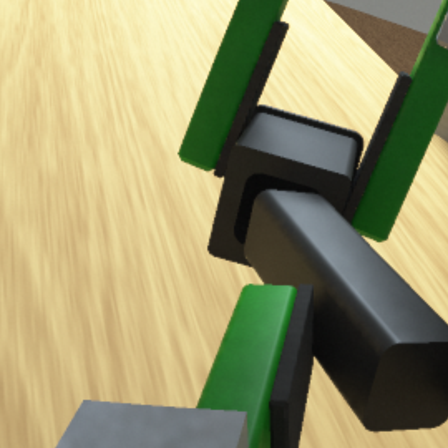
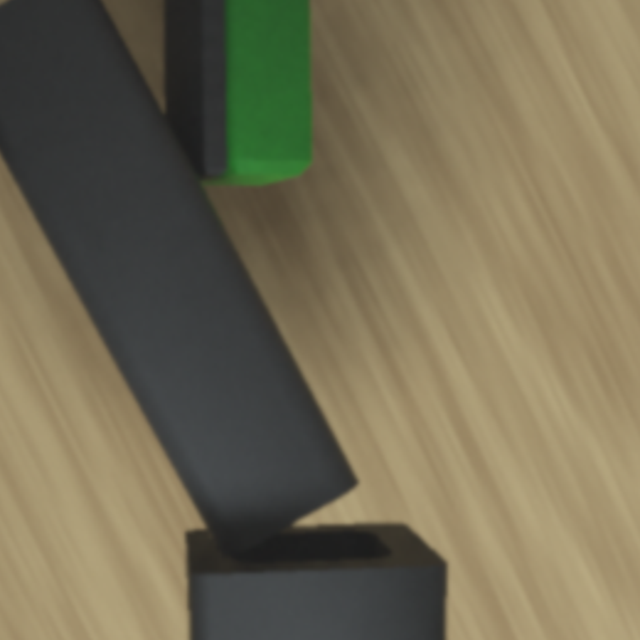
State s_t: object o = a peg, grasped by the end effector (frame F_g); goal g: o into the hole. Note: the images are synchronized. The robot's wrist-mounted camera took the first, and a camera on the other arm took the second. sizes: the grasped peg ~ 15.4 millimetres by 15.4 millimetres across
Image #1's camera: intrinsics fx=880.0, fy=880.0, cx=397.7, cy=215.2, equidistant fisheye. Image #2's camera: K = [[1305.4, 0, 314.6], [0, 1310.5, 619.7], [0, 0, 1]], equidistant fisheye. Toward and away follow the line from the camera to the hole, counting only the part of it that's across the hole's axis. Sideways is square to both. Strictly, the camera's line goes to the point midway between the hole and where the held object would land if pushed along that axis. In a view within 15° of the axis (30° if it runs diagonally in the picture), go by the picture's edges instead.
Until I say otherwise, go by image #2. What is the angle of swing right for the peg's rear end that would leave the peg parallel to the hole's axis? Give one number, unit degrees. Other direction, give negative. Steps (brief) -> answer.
Tip at (284, 509)
50 mm back along its center line: (46, 72)
If it were straight, that would be at (276, 16)
The difference has a component of 227.4 px left
At about 10.14 px/mm, that's 227.4 / 10.14 = 22.4 mm
Its rear end leans asin(22.4 / 50) = 27° that way, so its tip points right
Answer: 27
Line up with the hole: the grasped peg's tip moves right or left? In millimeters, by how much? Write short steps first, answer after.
Tip at (284, 509), hole at (307, 545)
Gap along the axis ≈ 3.7 mm
Pushed straight in, it lands at (285, 545)
Its miss has a component of 22.3 px left
Scale that way ≈ 9.79 px/mm
Offset = 22.3 / 9.79 = 2.3 mm
Answer: 2.3 mm right
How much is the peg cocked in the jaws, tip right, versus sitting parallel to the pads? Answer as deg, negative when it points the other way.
26
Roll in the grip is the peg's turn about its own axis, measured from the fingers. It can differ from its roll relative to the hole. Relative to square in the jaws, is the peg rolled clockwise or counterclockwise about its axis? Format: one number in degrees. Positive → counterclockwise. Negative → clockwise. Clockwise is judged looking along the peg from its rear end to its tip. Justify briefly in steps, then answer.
Across its tip, its midline runs from (218, 546) to (350, 473)
Square in the fingers, that would run from (221, 549) to (345, 472)
So it's rolled about 14° clockwise
Answer: -14
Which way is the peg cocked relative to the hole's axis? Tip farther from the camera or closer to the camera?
Farther
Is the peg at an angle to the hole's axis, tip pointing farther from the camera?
Yes
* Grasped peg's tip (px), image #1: (285, 228)
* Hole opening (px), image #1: (277, 216)
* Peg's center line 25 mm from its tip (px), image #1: (333, 287)
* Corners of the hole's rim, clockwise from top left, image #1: (248, 169), (325, 191), (305, 262), (230, 241)
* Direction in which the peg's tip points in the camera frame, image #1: [-0.44, -0.40, 0.80]
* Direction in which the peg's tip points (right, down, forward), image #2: [0.46, 0.84, 0.29]
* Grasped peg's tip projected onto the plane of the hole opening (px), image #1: (287, 221)
